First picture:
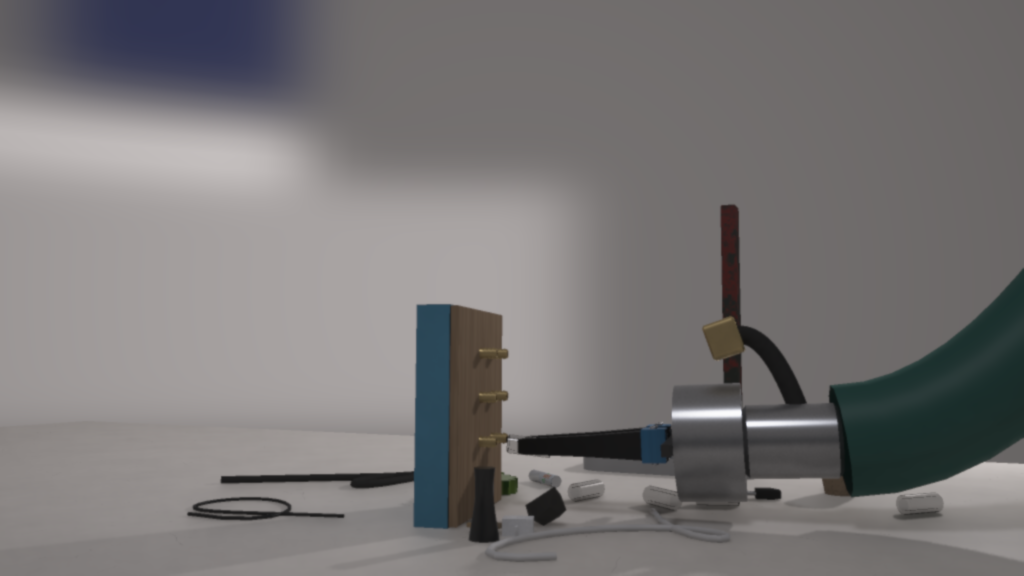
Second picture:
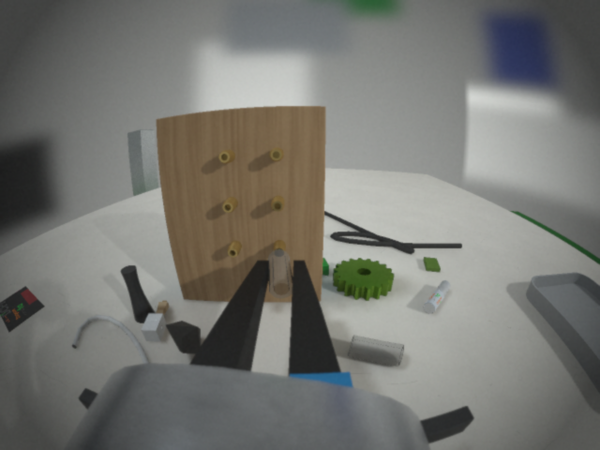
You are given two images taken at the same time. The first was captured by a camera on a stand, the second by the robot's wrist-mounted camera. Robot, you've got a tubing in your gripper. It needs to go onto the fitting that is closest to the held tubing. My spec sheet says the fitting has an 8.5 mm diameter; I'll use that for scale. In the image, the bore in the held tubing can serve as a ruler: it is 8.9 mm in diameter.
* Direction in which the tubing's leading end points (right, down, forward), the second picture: [-0.12, -0.42, 0.90]
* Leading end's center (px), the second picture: [278, 258]
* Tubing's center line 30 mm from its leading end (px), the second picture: [281, 286]
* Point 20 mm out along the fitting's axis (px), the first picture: [533, 438]
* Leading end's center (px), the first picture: [508, 443]
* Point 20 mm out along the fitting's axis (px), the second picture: [277, 267]
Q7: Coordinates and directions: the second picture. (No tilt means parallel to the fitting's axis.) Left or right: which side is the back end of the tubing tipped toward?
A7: Right
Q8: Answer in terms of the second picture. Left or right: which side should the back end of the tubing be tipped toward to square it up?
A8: Left
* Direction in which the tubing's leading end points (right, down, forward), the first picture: [-0.98, -0.09, 0.17]
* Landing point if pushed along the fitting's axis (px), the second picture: [278, 257]
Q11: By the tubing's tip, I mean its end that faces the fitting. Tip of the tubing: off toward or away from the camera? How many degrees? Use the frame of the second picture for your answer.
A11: Toward, 5°
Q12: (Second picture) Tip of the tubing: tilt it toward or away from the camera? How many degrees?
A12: Away, 5°
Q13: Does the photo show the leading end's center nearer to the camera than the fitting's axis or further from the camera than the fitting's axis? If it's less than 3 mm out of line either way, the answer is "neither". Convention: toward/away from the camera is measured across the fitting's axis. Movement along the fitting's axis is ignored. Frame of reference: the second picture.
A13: Further
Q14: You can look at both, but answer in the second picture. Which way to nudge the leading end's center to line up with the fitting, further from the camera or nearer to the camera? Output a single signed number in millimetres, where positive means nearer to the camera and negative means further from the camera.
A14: 3.8
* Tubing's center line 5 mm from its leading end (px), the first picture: [514, 444]
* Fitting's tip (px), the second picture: [279, 252]
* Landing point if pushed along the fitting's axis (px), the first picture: [507, 443]
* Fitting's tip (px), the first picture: [507, 438]
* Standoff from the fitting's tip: 1.0 mm
